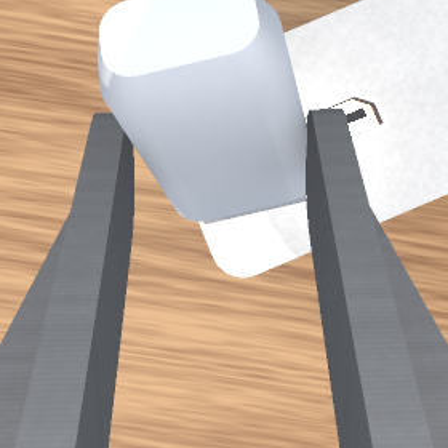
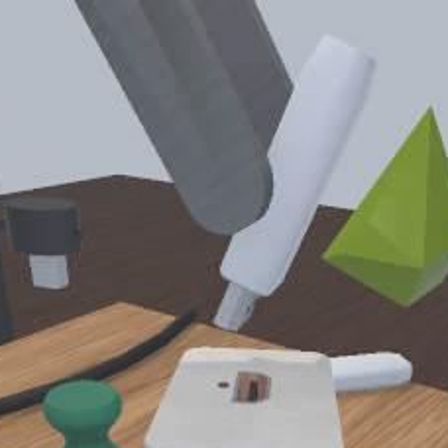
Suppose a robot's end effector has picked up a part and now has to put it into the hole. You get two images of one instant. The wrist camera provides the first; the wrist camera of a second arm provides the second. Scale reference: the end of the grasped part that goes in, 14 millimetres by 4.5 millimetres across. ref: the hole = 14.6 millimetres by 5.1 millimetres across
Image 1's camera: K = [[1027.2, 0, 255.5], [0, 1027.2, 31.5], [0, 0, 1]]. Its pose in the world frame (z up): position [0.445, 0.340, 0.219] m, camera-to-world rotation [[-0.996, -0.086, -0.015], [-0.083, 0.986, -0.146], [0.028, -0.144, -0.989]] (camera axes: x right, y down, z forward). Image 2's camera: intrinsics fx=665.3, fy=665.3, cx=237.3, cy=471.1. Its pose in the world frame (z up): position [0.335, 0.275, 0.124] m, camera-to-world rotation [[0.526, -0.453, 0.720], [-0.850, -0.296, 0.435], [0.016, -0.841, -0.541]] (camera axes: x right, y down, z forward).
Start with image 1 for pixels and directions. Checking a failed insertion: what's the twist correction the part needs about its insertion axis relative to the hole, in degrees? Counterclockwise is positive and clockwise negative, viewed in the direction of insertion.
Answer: 10°
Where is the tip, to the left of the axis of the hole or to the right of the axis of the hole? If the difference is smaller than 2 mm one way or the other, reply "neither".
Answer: Left
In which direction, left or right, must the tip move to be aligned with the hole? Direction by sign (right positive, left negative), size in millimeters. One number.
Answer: 10.6
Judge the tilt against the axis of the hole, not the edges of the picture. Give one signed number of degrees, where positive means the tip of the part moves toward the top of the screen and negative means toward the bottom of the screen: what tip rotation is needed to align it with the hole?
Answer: 22
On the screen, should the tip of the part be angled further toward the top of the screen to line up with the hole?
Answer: Yes
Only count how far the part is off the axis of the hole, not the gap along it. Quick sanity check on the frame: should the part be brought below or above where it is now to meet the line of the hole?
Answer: Above
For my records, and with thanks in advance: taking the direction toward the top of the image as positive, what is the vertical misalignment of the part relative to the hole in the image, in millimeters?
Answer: -9.8 mm
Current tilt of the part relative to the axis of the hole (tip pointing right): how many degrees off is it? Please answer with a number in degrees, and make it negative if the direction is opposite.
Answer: 6
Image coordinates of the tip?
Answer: (252, 197)
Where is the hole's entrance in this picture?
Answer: (329, 126)
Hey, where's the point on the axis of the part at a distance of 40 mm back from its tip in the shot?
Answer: (195, 66)
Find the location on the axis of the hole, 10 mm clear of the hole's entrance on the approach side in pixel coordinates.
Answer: (331, 124)
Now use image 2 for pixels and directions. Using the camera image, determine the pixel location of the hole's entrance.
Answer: (252, 387)
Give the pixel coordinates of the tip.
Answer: (232, 320)
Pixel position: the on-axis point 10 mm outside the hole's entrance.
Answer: (254, 333)
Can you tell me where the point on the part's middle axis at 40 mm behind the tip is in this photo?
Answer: (327, 106)
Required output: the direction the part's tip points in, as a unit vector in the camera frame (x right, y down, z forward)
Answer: [-0.39, 0.77, 0.50]
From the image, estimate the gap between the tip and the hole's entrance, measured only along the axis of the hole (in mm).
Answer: 8.6 mm
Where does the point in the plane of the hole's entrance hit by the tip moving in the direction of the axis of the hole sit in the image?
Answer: (231, 362)
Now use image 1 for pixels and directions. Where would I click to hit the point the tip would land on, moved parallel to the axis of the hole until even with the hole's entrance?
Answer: (255, 195)
